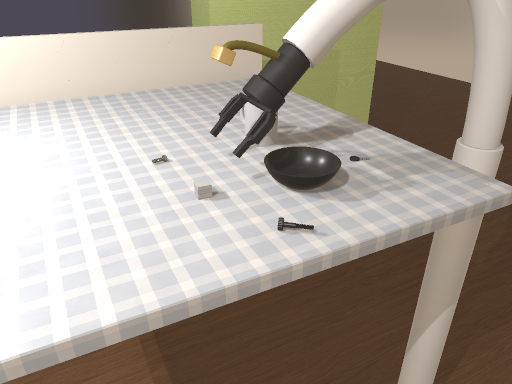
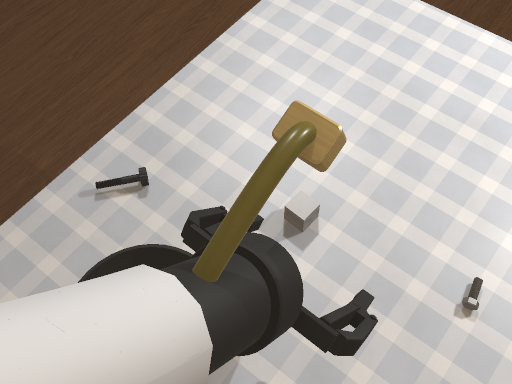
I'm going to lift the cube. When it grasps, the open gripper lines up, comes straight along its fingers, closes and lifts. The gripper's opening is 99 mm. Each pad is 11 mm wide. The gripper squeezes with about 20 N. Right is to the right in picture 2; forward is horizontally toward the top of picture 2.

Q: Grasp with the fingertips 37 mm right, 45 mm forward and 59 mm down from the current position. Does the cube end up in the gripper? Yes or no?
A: No
